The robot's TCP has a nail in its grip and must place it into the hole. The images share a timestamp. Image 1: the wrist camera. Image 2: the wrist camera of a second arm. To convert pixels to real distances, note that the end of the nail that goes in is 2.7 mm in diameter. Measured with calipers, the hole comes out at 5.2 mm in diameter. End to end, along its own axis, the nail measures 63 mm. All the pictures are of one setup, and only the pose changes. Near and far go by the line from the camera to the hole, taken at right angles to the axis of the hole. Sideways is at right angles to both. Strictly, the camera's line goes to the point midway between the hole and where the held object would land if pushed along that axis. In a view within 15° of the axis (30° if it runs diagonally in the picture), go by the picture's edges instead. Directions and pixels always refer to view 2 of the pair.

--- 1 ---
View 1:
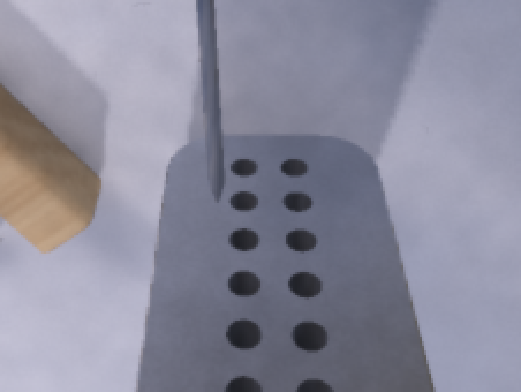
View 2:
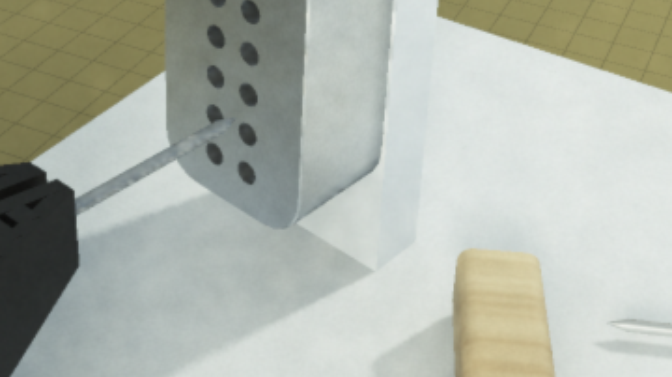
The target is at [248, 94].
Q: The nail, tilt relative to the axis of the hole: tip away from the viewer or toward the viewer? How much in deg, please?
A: away, 0.2 deg

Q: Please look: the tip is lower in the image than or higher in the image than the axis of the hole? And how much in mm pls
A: lower, 3 mm

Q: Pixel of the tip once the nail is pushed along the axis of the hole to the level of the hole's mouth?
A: [262, 102]

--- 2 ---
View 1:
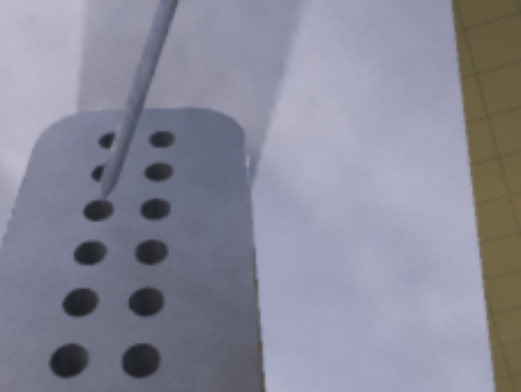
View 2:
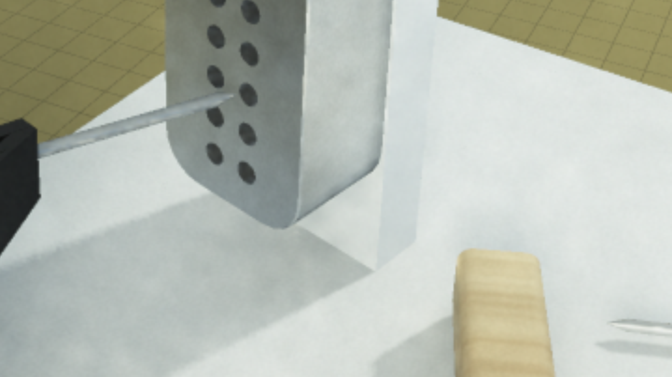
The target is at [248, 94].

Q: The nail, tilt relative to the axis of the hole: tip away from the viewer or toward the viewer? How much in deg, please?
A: toward, 18.0 deg

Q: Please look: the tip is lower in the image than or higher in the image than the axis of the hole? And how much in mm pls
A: higher, 1 mm

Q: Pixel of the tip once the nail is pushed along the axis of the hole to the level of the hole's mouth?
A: [244, 89]

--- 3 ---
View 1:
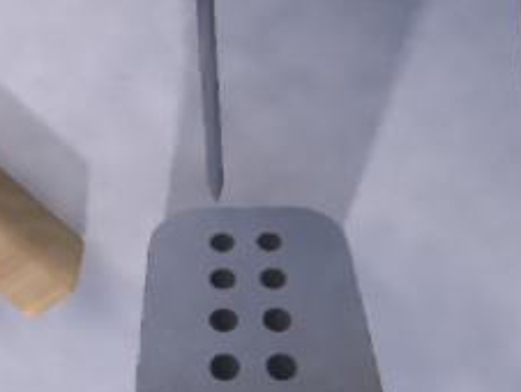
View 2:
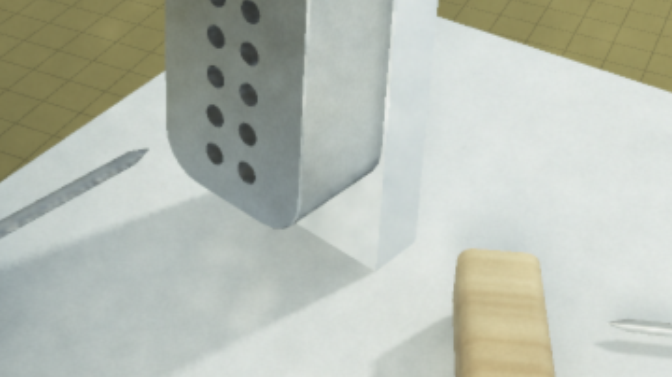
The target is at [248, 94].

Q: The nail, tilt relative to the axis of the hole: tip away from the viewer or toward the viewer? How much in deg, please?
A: 0.0 deg

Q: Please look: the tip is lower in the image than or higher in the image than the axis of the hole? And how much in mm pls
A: 0 mm

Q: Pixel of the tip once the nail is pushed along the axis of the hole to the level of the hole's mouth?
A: [248, 94]

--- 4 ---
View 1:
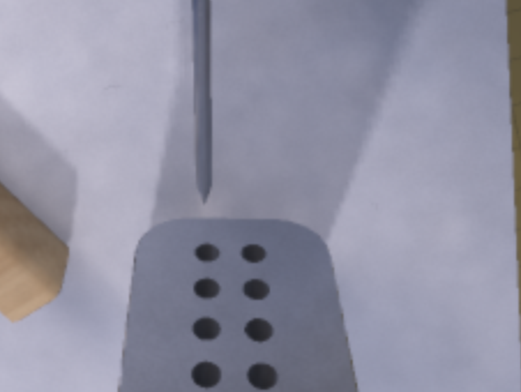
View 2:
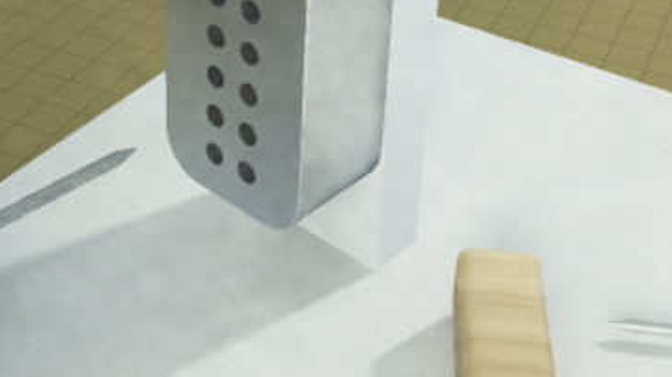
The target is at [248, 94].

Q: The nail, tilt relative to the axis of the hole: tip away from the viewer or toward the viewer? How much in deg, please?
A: away, 0.5 deg

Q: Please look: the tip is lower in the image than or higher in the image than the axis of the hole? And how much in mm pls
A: higher, 1 mm

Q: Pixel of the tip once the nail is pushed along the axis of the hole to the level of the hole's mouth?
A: [248, 88]

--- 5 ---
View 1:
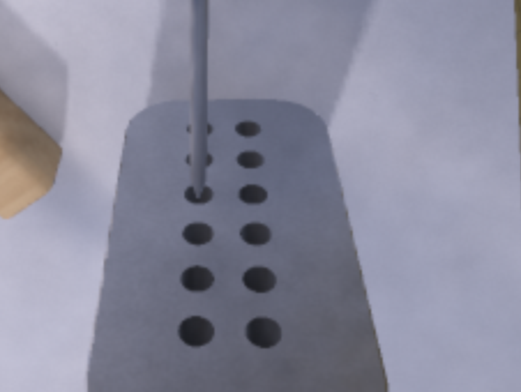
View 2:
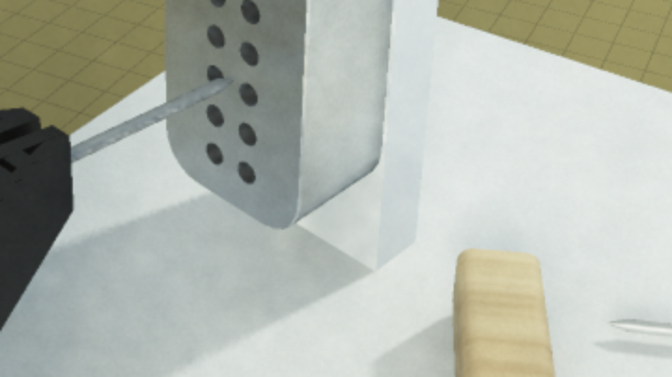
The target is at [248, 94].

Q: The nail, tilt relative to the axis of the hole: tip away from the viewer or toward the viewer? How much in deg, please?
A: toward, 0.9 deg

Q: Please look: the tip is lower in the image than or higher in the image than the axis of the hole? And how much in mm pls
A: higher, 4 mm

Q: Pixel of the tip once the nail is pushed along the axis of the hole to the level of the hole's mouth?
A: [248, 70]

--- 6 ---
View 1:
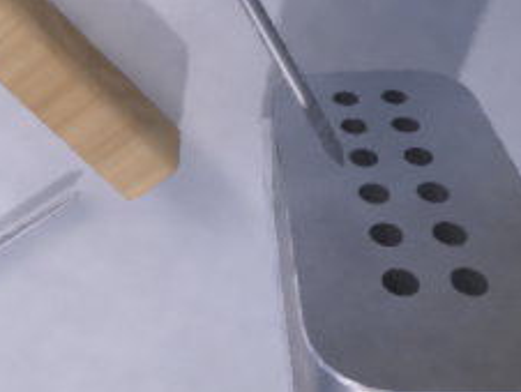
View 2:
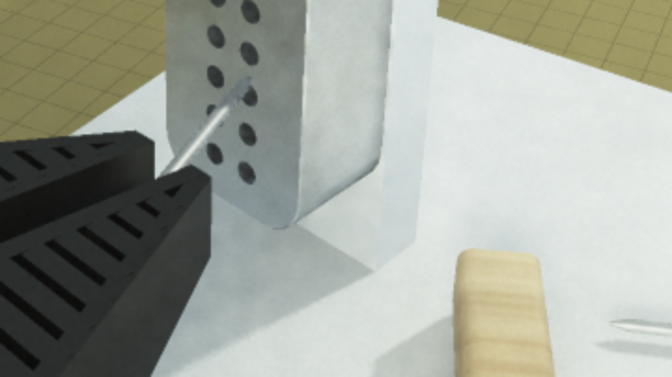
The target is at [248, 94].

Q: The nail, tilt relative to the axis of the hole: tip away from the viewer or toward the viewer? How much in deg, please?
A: away, 21.7 deg

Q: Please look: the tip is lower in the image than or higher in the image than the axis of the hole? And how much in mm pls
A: higher, 3 mm

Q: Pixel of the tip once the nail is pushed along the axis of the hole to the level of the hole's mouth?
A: [266, 68]
